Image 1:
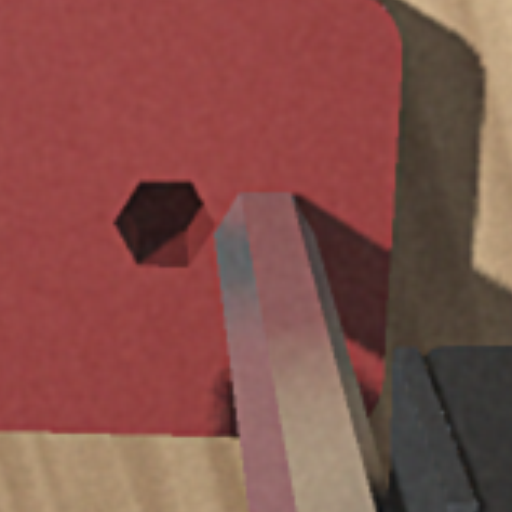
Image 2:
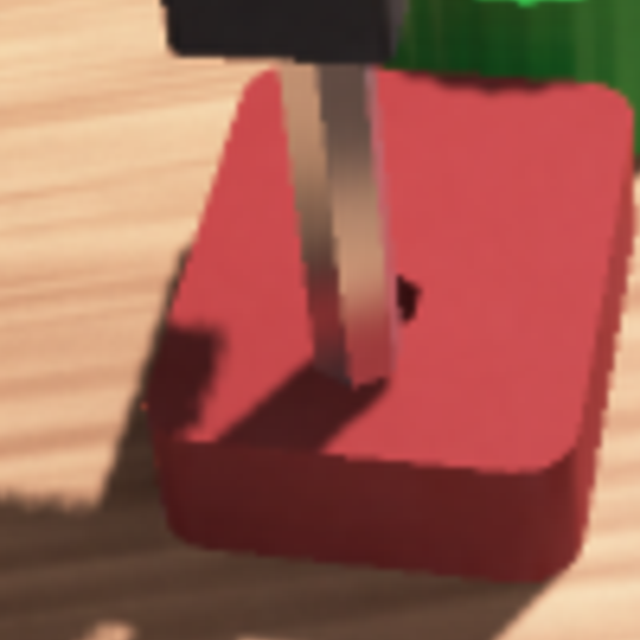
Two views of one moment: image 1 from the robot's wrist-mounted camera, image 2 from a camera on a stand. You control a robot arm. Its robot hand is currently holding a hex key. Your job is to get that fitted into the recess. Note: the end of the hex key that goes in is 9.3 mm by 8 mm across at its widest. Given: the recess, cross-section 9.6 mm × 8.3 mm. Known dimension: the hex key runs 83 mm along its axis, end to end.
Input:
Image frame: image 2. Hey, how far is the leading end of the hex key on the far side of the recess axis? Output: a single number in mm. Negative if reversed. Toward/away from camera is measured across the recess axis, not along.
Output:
-8.9
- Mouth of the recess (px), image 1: x=164, y=224
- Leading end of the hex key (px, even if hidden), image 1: x=263, y=232
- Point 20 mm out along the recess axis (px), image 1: x=166, y=297
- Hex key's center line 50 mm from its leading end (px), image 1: x=311, y=462
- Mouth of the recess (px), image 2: x=377, y=300
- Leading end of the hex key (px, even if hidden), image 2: x=359, y=357
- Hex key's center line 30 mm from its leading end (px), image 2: x=334, y=134
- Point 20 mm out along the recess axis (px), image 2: x=363, y=155
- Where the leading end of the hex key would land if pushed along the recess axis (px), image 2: x=359, y=365
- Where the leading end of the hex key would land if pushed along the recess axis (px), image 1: x=263, y=228
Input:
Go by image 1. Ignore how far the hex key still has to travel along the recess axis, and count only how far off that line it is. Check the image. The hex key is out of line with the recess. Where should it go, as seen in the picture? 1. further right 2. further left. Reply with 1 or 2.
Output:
2
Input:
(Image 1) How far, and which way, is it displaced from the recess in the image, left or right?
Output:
9.1 mm right
